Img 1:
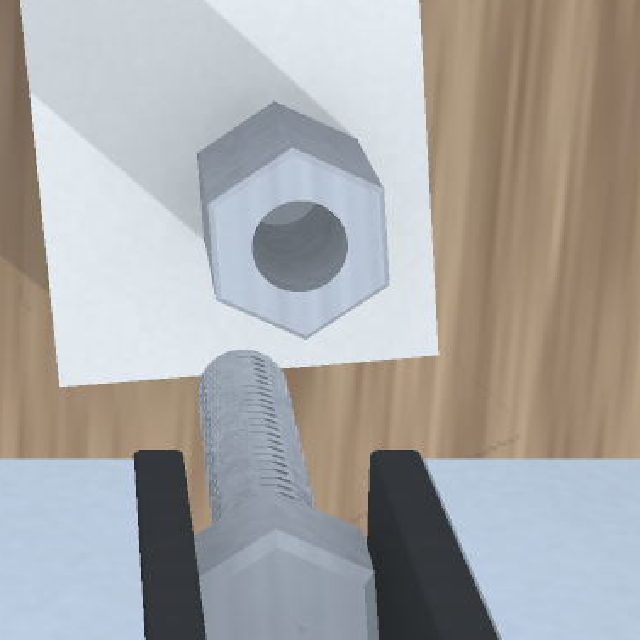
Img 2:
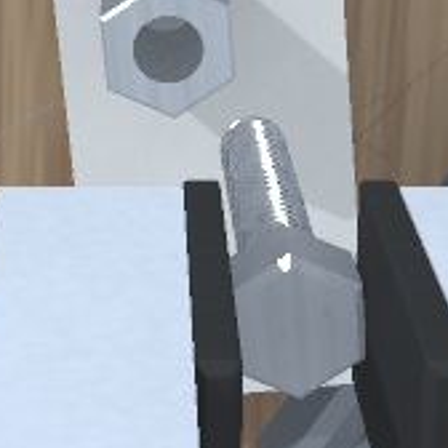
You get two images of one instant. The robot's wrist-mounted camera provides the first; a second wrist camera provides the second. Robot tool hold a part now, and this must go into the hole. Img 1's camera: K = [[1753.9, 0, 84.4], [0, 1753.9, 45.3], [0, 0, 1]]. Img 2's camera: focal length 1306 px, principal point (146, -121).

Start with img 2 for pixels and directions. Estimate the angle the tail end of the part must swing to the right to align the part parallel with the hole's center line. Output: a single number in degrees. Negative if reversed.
-1

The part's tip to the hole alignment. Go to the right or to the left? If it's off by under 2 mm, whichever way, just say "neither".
left

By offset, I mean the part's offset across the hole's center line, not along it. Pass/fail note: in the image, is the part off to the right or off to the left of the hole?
Off to the right
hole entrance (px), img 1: (299, 246)
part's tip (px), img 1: (241, 389)
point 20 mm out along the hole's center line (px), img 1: (339, 361)
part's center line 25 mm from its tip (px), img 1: (284, 634)
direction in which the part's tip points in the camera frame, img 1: [0.02, -0.21, 0.98]
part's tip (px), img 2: (252, 145)
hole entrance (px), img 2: (168, 49)
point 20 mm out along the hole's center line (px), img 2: (174, 139)
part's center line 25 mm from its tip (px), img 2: (296, 331)
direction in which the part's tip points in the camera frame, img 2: [-0.02, -0.21, 0.98]
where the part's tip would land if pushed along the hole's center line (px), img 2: (230, 43)
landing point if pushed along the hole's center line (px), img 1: (215, 254)

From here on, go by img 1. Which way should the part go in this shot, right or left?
It should go right.

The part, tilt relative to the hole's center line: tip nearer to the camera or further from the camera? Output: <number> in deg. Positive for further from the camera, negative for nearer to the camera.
0
